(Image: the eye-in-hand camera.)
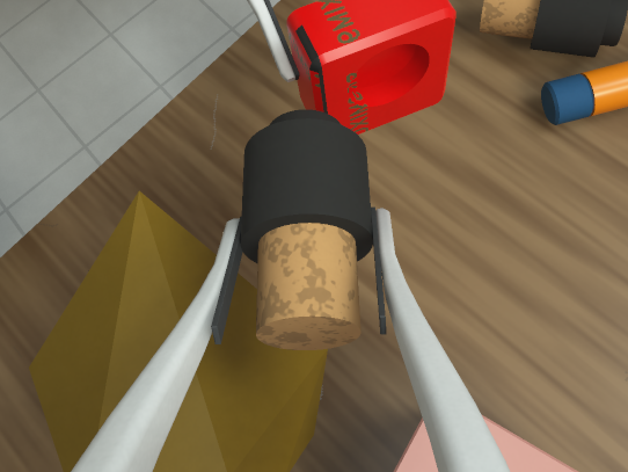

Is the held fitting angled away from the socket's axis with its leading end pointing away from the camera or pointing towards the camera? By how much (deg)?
8 degrees away

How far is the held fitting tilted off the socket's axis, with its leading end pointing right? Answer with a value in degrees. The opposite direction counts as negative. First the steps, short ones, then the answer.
Leading end at (305, 132)
30 mm back along its center line: (307, 247)
If it were straight, that would be at (356, 240)
The difference has a component of 45.3 px left
At about 4.65 px/mm, that's 45.3 / 4.65 = 9.7 mm
Its tail end leans asin(9.7 / 30) = 19° that way, so its leading end points right
Final answer: 19
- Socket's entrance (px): (389, 76)
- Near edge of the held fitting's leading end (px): (292, 110)
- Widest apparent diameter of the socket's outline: 90 px
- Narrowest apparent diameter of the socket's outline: 49 px
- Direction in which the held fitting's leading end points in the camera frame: [-0.03, -0.87, 0.50]
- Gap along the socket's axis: 4.7 mm
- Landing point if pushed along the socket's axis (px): (298, 117)
